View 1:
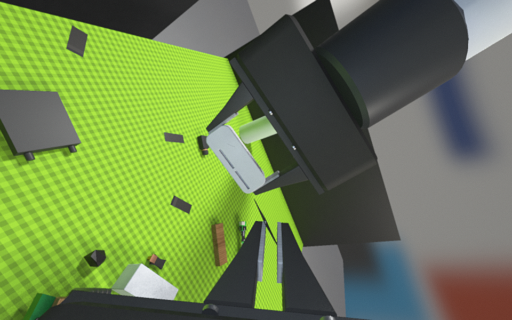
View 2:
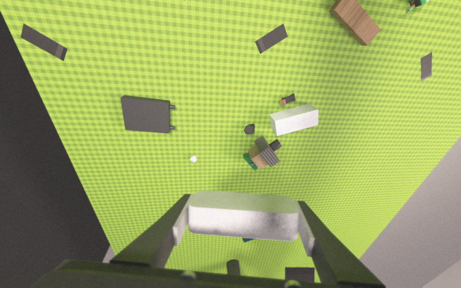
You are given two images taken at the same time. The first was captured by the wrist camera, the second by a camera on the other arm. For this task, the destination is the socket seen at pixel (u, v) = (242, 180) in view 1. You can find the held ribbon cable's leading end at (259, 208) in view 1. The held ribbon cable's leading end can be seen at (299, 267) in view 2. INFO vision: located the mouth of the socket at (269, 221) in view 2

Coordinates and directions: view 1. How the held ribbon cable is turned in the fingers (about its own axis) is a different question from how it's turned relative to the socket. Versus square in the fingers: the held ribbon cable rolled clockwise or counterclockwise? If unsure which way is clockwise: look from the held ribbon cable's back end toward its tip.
counterclockwise

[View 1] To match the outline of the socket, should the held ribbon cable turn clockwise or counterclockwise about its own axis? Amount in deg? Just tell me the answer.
7° counterclockwise

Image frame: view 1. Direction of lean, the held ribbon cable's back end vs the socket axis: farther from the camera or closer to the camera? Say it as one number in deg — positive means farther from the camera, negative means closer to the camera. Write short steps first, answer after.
Tip at (259, 208)
30 mm back along its center line: (267, 226)
If it were straight, that would be at (261, 231)
The difference has a component of 4.3 px closer to the camera
At about 1.52 px/mm, that's 4.3 / 1.52 = 2.8 mm
Its back end leans asin(2.8 / 30) = 5° that way, so its tip points farther from the camera
Answer: -5

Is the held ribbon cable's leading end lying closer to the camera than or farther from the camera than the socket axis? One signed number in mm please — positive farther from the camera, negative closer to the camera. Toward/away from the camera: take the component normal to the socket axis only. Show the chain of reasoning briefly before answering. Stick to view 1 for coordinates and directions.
View 1: tip at (259, 208), socket at (242, 180)
View 2: tip at (299, 267), socket at (269, 221)
Let g be the gap along the axis, d the offset away from view 1's camera, and s the offset to the right in view 1
s ≈ 15.0 mm
In view 1 it looks 19.2 mm out along the axis: 0.3 g + 0.94 d - 0.14 s = 19.2
In view 2 it looks 23.1 mm out along the axis: 0.86 g - 0.36 d + 0.35 s = 23.1
Solving: g = 26.7 mm, d = 14.1 mm
Answer: 14.1

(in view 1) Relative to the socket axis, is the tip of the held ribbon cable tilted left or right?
left

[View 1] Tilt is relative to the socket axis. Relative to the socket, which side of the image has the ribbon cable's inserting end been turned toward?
Left

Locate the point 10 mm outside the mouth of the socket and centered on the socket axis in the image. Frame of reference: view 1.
(241, 183)

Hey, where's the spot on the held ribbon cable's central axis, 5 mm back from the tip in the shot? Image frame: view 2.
(299, 275)

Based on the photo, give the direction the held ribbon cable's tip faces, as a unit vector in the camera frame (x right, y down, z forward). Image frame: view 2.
[0.04, -1.00, 0.06]

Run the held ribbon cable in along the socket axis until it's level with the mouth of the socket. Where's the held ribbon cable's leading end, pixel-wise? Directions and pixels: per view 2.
(302, 227)

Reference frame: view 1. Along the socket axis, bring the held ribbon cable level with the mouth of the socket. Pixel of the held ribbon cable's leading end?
(258, 195)

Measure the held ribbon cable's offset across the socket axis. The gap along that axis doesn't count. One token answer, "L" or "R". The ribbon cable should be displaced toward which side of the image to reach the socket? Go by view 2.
L
